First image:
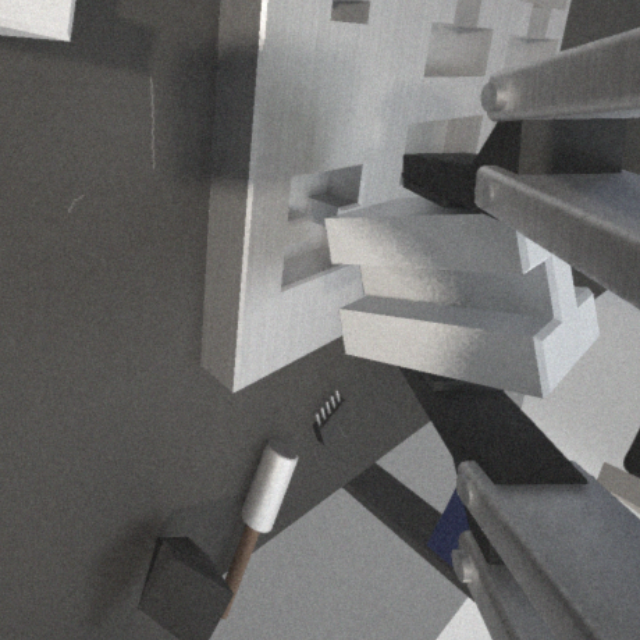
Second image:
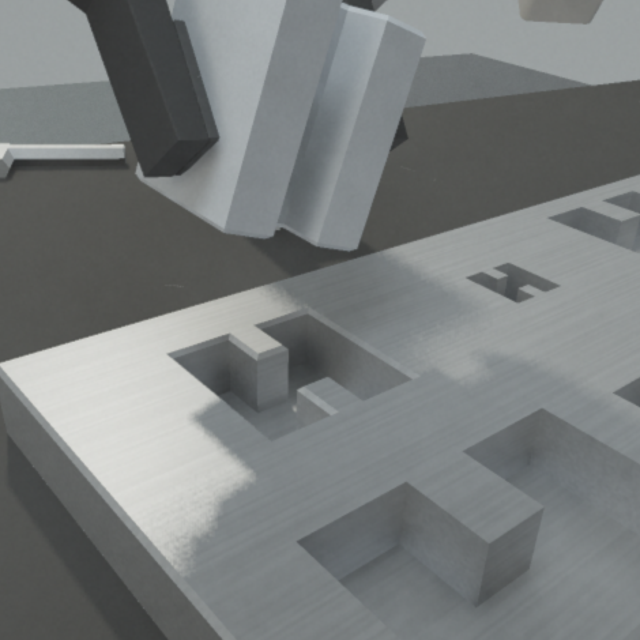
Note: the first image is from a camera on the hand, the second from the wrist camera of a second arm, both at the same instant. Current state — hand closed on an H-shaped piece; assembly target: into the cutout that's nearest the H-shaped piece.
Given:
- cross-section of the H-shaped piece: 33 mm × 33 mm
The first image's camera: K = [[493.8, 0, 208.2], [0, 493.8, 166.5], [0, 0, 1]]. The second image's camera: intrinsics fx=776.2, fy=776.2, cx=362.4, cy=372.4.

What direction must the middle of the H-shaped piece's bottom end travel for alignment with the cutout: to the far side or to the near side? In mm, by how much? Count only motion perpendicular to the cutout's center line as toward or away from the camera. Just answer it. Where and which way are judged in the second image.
near side, 12.8 mm
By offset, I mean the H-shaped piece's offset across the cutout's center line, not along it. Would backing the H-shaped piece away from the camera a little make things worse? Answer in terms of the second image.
Yes
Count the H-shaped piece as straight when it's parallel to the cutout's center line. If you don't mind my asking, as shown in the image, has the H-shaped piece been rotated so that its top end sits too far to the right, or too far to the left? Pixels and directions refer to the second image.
Its top end sits 16.1° too far to the right.
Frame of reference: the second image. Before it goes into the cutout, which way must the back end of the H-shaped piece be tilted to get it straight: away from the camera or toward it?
The back end must be tilted 10.6° toward the camera.
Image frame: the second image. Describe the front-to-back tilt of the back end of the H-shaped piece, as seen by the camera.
Leaning away from the camera
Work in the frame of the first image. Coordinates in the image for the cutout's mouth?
[325, 224]
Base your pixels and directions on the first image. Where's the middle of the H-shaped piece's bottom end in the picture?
[370, 269]
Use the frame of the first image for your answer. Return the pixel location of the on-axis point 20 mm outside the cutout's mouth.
[380, 245]
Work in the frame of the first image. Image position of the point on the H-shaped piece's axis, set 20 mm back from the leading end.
[445, 274]
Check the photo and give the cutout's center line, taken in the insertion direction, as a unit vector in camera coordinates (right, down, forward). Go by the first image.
[-0.62, -0.23, 0.75]
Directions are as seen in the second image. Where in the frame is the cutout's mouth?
[292, 364]
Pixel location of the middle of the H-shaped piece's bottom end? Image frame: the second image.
[246, 216]
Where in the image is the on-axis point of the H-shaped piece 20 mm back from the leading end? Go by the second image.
[273, 117]
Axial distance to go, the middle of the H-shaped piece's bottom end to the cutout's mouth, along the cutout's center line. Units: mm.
27.5 mm
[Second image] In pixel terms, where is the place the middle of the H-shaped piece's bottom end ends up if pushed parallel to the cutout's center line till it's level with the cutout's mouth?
[248, 334]
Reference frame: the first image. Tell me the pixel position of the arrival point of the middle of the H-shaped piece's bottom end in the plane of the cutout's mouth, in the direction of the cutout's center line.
[292, 235]
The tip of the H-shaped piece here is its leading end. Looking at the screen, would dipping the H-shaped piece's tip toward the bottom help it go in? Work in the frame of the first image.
No
